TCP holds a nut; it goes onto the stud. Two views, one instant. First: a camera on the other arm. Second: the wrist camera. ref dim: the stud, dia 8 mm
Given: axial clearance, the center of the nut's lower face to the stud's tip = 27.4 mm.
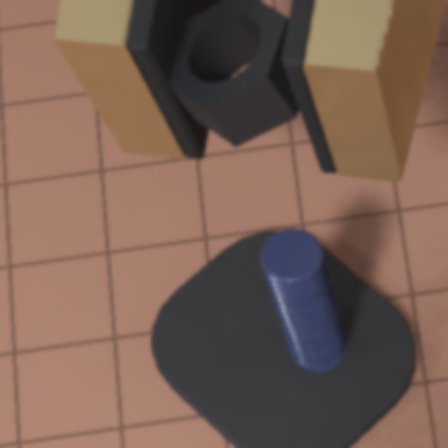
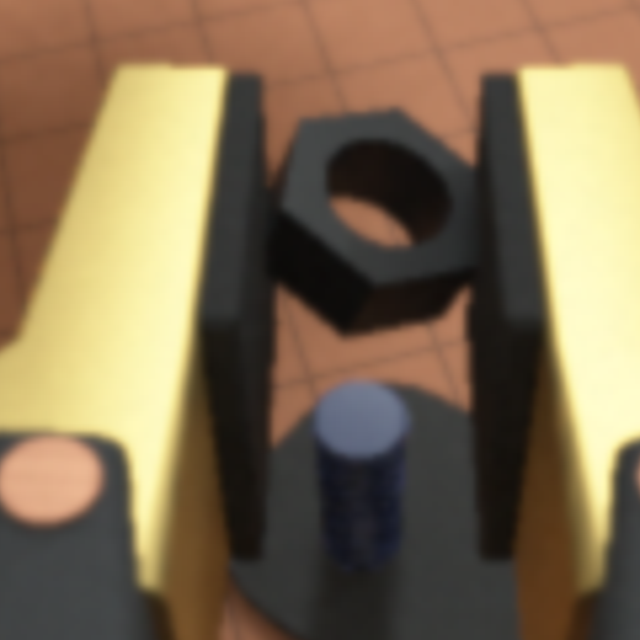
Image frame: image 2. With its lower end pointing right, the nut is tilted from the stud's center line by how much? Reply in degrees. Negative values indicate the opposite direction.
-19
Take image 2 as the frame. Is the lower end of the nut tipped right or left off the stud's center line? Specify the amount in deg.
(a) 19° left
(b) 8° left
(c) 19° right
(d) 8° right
a
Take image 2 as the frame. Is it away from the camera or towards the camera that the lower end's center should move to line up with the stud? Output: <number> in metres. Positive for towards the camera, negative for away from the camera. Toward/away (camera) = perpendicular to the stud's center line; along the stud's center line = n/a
-0.0028
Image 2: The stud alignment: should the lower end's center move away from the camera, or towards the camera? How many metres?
0.0028 m away
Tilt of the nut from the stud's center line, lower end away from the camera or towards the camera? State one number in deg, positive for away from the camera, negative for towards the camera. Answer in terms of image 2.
0
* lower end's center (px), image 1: (256, 91)
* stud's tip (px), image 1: (291, 253)
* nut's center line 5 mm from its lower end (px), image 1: (233, 60)
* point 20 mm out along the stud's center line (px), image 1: (262, 155)
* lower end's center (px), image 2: (355, 252)
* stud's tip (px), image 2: (359, 418)
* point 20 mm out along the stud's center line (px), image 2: (358, 281)
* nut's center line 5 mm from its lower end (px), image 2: (379, 207)
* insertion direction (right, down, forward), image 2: [0.00, 0.74, 0.67]
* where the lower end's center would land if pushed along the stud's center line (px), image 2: (358, 447)
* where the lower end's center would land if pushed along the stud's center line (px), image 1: (296, 234)
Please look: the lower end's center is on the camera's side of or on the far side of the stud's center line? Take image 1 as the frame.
far side
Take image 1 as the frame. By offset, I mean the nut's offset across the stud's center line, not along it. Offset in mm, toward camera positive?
-2.5 mm
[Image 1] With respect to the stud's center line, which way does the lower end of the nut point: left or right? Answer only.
right
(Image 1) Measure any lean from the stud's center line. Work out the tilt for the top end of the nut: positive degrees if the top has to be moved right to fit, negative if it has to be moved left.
+17°
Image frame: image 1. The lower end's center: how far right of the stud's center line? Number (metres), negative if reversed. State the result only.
+0.0012
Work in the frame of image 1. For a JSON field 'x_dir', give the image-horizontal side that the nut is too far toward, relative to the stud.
right
